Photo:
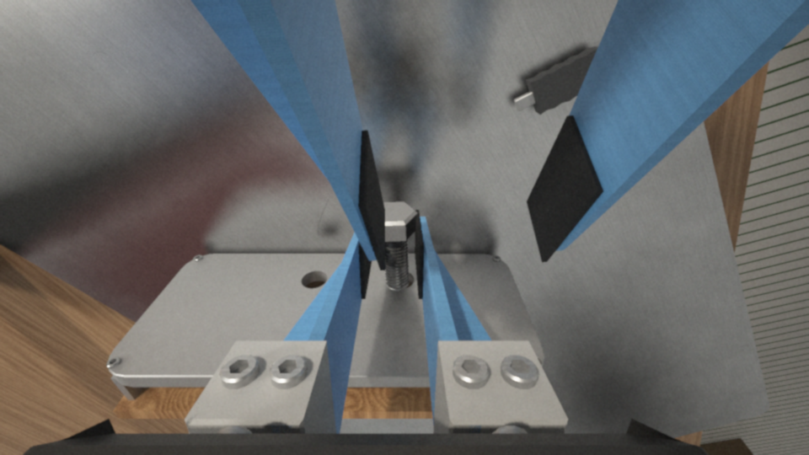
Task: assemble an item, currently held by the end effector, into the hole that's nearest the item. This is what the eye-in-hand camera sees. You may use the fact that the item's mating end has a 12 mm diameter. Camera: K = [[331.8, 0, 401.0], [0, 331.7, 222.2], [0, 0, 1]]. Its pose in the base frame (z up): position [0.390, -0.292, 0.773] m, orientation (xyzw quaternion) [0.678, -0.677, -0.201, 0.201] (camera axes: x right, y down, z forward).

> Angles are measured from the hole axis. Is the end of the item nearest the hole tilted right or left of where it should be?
right

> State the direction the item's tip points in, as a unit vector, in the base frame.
[-1.00, -0.05, 0.00]

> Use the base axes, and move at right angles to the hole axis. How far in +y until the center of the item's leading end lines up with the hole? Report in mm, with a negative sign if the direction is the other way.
-2

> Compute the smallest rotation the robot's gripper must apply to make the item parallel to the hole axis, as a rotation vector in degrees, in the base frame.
[0, 0, -3]

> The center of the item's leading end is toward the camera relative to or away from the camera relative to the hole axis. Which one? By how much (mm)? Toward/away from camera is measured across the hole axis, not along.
5 mm toward

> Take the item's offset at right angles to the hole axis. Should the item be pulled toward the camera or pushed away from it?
pushed

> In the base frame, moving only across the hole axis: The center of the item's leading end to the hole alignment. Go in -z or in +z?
-z
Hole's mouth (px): (401, 279)
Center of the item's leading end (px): (397, 283)
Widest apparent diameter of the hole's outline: 25 px
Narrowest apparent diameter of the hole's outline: 17 px
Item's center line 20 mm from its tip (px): (395, 251)
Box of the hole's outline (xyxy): [388, 271, 414, 288]
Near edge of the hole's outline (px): (401, 288)
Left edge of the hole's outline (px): (388, 279)
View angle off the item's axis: 47°
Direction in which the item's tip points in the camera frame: [0.04, 0.84, 0.55]
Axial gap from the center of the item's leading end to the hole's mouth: 3 mm
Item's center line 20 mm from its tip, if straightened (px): (397, 251)
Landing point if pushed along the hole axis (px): (397, 286)
